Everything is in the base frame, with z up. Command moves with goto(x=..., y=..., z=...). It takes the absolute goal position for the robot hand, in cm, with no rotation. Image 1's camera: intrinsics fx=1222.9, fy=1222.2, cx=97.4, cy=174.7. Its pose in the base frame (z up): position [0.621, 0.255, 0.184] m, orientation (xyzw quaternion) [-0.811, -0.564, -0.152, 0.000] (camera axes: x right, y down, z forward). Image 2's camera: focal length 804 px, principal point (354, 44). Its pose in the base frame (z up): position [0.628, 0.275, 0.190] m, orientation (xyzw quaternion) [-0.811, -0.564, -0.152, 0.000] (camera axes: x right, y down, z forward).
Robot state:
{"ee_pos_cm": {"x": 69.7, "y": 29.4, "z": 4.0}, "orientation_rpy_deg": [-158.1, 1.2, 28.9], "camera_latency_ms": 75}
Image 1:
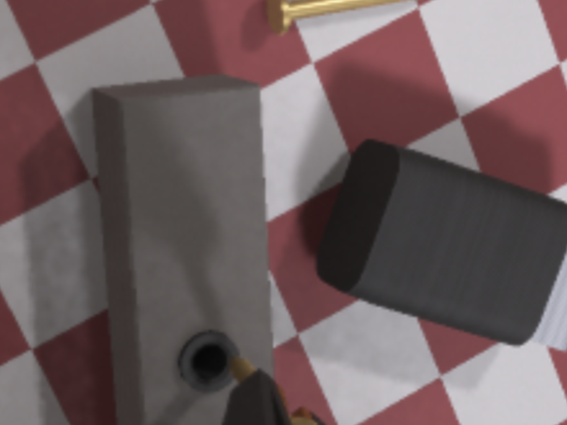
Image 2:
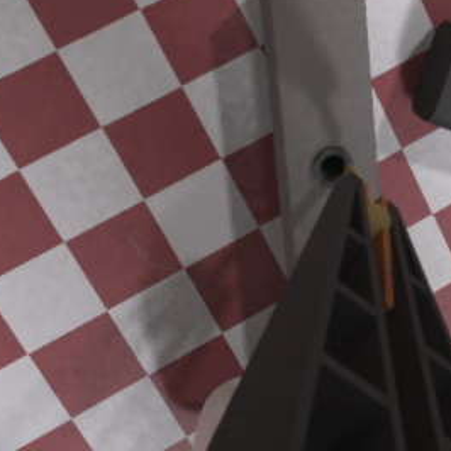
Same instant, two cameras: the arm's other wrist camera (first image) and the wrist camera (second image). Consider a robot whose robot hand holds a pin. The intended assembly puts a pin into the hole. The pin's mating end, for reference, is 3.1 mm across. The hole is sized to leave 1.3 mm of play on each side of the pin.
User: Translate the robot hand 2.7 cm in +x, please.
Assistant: goto(x=72.4, y=29.4, z=4.0)
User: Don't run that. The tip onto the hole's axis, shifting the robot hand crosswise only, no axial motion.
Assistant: goto(x=69.7, y=29.1, z=4.0)
